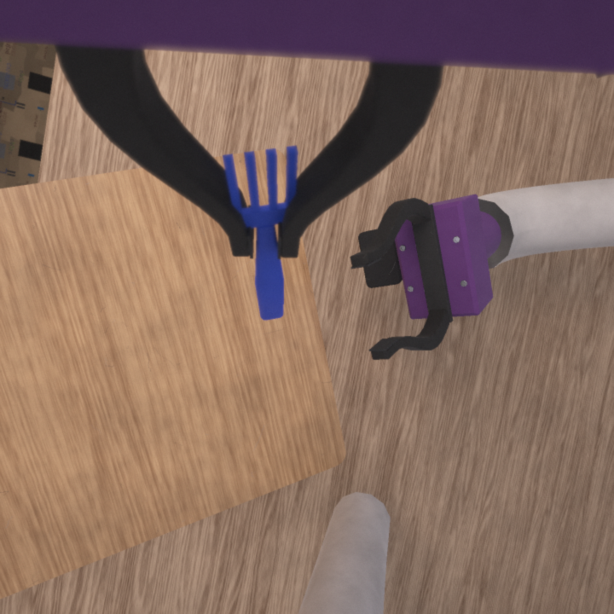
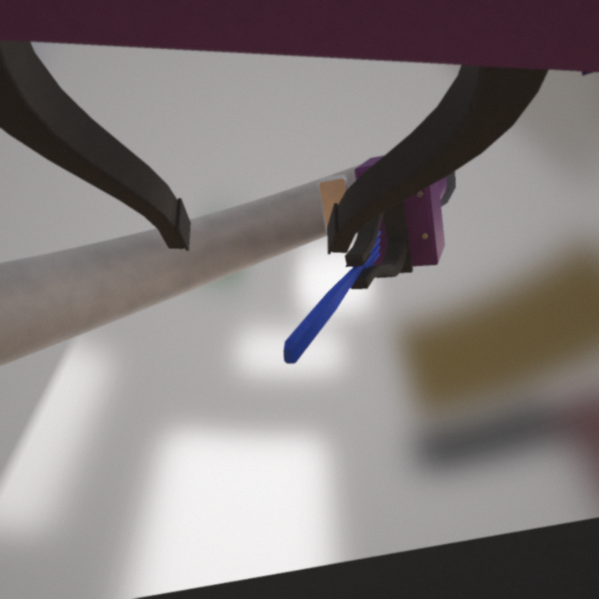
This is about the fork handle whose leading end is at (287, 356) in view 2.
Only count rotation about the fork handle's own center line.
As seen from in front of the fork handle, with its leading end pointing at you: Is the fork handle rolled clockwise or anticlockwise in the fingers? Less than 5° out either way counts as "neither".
Clockwise
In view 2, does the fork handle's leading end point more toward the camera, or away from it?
Toward
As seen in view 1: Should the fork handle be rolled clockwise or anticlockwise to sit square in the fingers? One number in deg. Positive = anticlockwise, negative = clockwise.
-10.8
